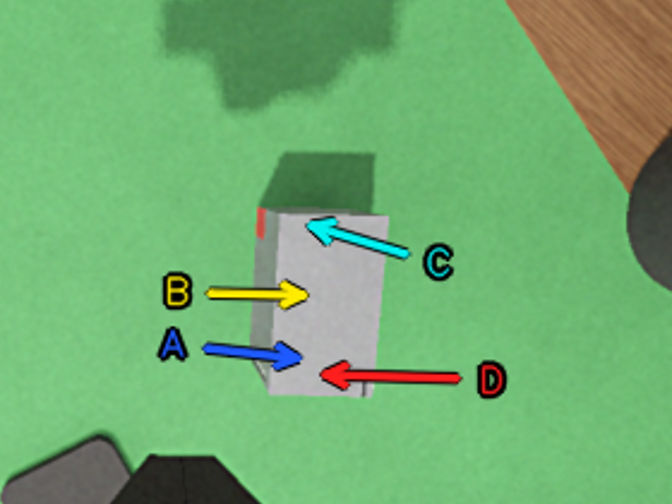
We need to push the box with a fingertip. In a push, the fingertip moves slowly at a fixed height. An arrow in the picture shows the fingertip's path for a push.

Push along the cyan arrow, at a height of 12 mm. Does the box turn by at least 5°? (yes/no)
yes
